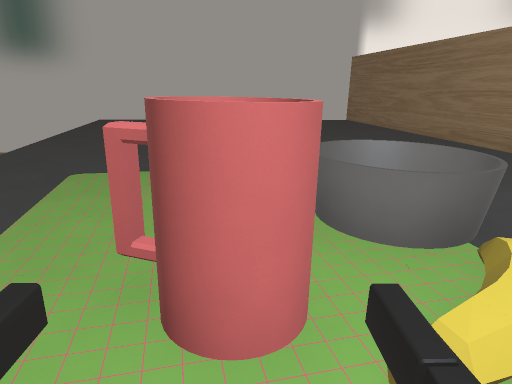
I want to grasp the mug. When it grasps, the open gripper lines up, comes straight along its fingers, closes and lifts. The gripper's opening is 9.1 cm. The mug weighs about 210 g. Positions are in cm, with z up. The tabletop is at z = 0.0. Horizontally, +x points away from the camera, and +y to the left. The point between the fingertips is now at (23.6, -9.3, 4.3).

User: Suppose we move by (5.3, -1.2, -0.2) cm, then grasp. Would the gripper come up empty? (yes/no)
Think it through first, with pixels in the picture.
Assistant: Open fingertips: (147, 233) and (356, 234)
Their height above the table: 4.2 cm
Way in: clear.
The fingers overlap it by 2.8 cm from their tips.
Width at the pads: 6.7 cm
Once gripped, the pads press on it about 10° from head-on.
Weight: about 210 g
Center of mass: (221, 221)
The pads can hold that.
Answer: no
